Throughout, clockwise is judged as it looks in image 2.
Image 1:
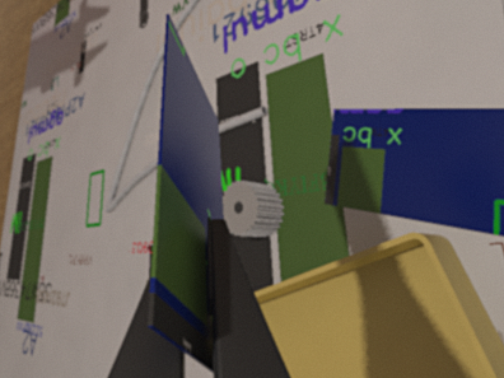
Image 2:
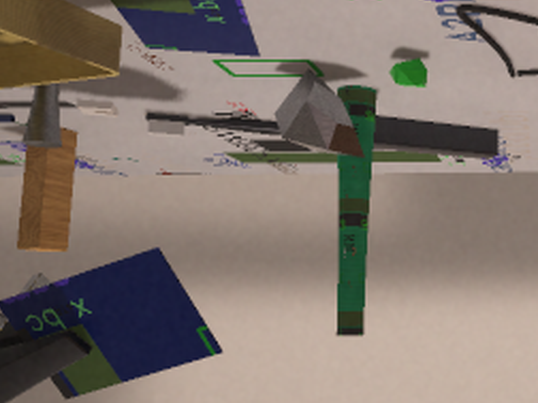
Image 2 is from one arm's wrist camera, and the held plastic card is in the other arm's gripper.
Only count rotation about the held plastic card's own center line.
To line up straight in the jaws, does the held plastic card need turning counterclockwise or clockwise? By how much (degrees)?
Counterclockwise, 18°
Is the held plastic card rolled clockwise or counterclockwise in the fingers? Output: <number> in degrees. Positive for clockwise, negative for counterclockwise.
+18
